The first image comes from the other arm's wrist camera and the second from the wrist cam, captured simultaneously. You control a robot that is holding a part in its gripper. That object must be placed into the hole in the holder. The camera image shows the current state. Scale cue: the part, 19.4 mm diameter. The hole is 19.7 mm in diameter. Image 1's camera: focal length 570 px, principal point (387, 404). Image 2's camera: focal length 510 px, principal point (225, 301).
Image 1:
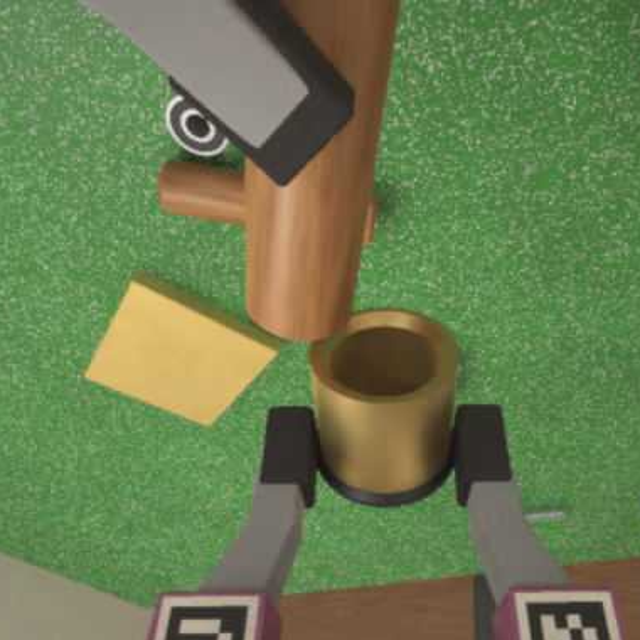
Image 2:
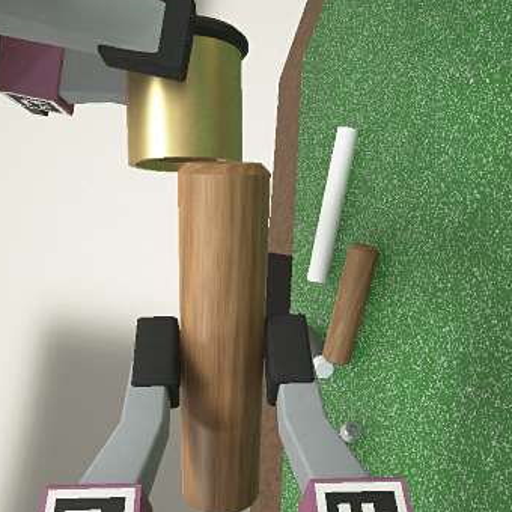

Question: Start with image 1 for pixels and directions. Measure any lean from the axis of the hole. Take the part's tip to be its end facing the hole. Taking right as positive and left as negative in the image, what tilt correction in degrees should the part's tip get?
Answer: 10°

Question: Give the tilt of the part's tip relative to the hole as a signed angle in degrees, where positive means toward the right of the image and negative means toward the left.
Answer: -10°

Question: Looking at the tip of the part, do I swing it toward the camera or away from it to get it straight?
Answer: Toward

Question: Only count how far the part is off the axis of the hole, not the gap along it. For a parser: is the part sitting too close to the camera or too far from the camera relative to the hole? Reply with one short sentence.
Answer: It is too far from the camera.

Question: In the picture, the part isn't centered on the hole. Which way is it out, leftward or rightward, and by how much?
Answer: Leftward, 15 mm
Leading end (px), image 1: (299, 314)
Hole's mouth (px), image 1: (384, 350)
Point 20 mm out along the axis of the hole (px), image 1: (383, 249)
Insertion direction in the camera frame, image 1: [0.00, 0.71, 0.71]
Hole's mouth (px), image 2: (185, 165)
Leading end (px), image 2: (224, 162)
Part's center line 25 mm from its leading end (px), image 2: (222, 279)
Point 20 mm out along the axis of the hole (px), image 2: (186, 250)
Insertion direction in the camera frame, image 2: [-0.01, -0.99, -0.12]
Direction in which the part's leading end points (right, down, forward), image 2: [0.01, -0.96, -0.29]
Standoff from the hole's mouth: 2 mm
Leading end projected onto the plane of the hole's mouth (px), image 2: (224, 154)
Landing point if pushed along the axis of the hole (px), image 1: (300, 321)

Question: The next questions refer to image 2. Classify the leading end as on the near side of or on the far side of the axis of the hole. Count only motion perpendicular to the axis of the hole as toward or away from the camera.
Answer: Near side

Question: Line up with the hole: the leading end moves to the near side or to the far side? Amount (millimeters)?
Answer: 16 mm to the far side
